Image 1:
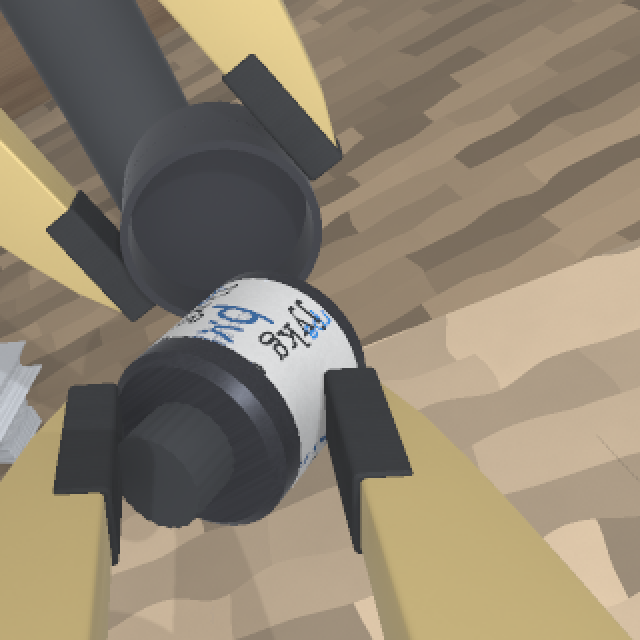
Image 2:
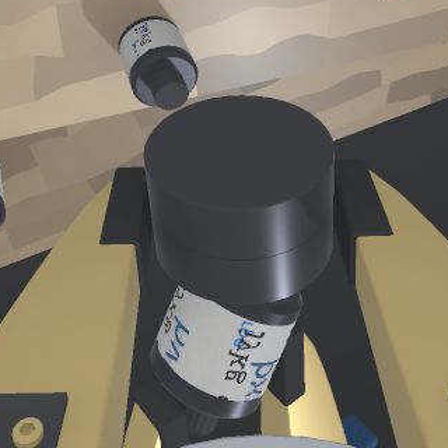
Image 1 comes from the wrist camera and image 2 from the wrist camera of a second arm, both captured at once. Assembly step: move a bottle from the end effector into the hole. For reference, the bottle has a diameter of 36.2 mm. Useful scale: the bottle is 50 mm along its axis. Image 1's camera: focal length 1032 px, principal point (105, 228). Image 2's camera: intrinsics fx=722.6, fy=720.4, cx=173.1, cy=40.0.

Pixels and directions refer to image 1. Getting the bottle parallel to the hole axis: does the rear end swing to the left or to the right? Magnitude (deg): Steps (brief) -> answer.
Leading end at (286, 346)
50 mm back along its center line: (155, 482)
If it were straight, that would be at (321, 504)
The difference has a component of 161.5 px to the left
At about 6.02 px/mm, that's 161.5 / 6.02 = 26.8 mm
Its rear end leans asin(26.8 / 50) = 32° that way, so its leading end points to the right
Answer: 32 degrees right

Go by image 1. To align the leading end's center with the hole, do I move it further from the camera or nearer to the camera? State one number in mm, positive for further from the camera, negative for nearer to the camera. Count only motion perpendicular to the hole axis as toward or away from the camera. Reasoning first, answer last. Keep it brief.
Image 1: leading end at (286, 346), hole at (220, 235)
Image 2: leading end at (249, 271), hole at (242, 235)
Let g be the gap along the axis, d the offset away from image 1's camera, and s the offset to the right in image 1
s ≈ 9.9 mm
In image 1 it looks 24.4 mm out along the axis: 0.42 g + 0.91 d - 0.05 s = 24.4
In image 2 it looks 10.6 mm out along the axis: 0.73 g - 0.58 d - 0.36 s = 10.6
Solving: g = 30.1 mm, d = 13.5 mm
Answer: -13.5
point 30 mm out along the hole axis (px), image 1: (228, 297)
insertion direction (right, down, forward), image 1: [0.05, -0.41, 0.91]
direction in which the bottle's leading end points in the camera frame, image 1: [0.58, -0.38, 0.72]
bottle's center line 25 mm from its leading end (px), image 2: (218, 343)
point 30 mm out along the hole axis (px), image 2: (247, 315)
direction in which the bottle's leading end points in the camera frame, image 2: [0.36, -0.92, -0.13]
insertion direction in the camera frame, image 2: [-0.09, -0.88, -0.47]
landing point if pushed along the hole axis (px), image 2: (245, 194)
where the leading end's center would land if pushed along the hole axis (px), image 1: (272, 280)

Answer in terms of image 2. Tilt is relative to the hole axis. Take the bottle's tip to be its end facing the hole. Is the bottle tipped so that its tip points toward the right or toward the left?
Its tip points toward the right.

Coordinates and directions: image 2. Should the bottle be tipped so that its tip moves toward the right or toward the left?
Its tip should move toward the left.
